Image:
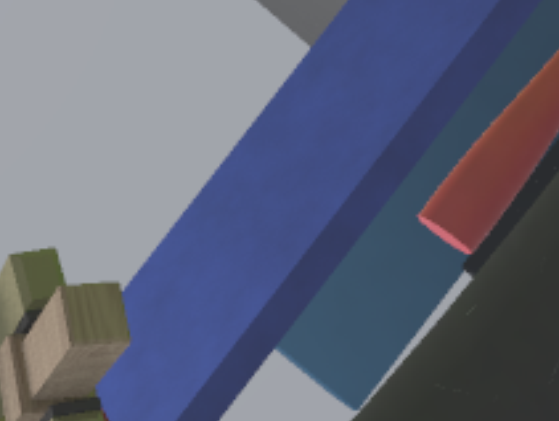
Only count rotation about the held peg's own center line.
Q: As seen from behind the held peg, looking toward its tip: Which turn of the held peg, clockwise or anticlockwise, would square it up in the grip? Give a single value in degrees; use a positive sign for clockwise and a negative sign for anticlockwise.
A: 5
